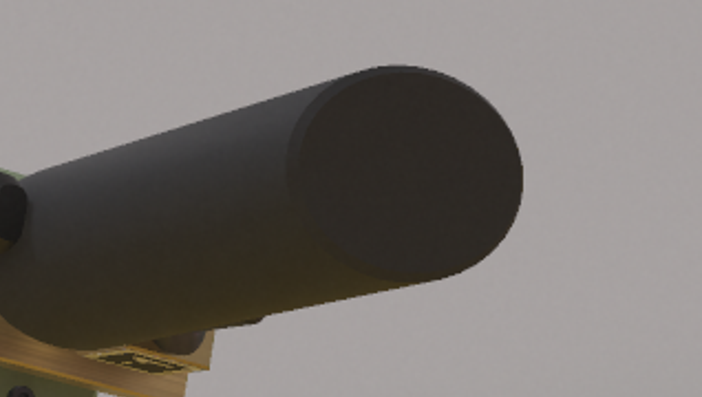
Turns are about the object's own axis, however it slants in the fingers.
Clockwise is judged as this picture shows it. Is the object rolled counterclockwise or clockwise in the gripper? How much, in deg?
17° counterclockwise
